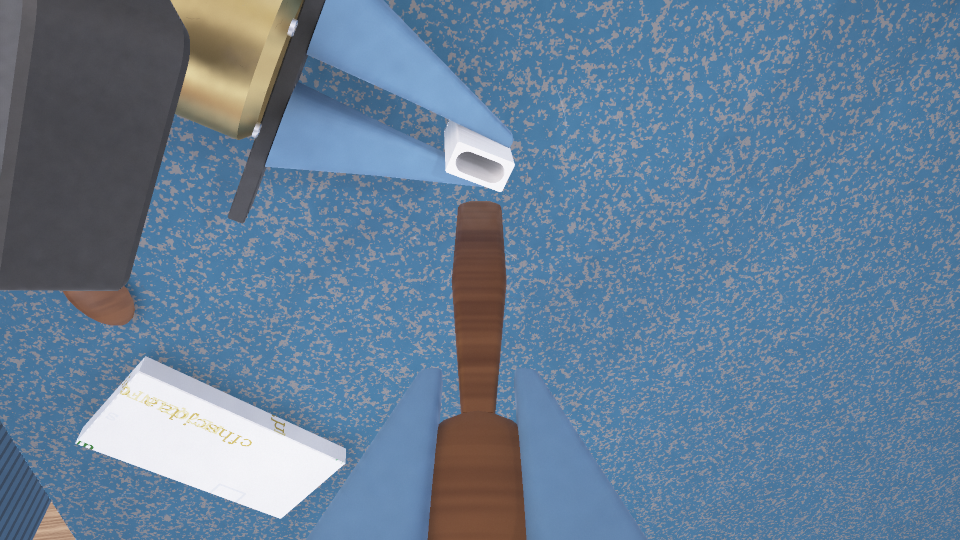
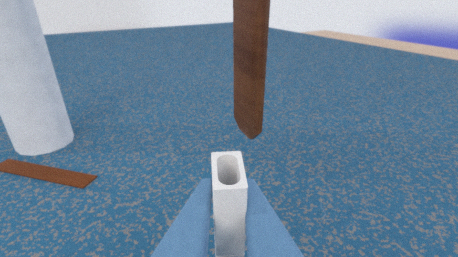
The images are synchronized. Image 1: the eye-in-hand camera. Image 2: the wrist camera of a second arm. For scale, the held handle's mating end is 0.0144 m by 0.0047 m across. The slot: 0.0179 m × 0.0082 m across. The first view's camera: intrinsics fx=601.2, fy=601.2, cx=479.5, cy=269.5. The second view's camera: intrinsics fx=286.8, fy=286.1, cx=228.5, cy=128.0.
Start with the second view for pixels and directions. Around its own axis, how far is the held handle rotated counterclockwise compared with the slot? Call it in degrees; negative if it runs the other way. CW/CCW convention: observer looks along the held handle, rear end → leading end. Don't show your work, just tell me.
23

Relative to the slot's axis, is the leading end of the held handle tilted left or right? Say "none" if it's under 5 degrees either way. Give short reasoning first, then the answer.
Leading end at [247, 132]
30 mm back along its center line: [249, 50]
If it were straight, that would be at [250, 47]
The difference has a component of 1.6 px left
At about 3.4 px/mm, that's 1.6 / 3.4 = 0.5 mm
Its rear end leans asin(0.5 / 30) = 1° that way, so its leading end points right
Answer: none

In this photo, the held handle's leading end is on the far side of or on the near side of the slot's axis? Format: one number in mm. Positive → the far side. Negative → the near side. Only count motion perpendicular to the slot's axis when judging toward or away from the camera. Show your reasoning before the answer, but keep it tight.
The second view: leading end at [247, 132], slot at [228, 168]
The first view: leading end at [479, 204], slot at [480, 167]
Let g be the gap along the axis, d the offset away from the second view's camera, and s the offset to the right in the second view
s ≈ 6.6 mm
In the second view it looks 12.8 mm out along the axis: 0.77 g + 0.63 d - 0.02 s = 12.8
In the first view it looks -2.1 mm across the axis (right is positive): 0.78 d - 0.63 s = -2.1
Solving: g = 14.6 mm, d = 2.6 mm
Answer: 2.6

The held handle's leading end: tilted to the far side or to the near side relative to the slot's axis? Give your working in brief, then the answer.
Leading end at [247, 132]
30 mm back along its center line: [249, 50]
If it were straight, that would be at [250, 47]
The difference has a component of 2.5 px to the near side
At about 0.95 px/mm, that's 2.5 / 0.95 = 2.6 mm
Its rear end leans asin(2.6 / 30) = 5° that way, so its leading end points to the far side
Answer: Far side
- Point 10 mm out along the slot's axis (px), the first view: [482, 179]
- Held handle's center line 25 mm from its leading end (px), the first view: [479, 238]
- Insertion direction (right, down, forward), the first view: [-0.06, -0.55, 0.84]
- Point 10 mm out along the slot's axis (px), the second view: [228, 146]
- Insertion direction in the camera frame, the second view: [0.00, 0.86, 0.52]
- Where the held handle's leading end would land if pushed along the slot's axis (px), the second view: [245, 164]
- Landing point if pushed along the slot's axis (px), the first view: [477, 186]

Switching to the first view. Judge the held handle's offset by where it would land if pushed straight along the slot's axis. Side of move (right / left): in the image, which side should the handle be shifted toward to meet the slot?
Right

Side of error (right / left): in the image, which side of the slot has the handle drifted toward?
Left

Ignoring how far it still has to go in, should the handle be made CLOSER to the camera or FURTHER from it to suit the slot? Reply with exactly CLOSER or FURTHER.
CLOSER

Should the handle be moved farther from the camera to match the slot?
No
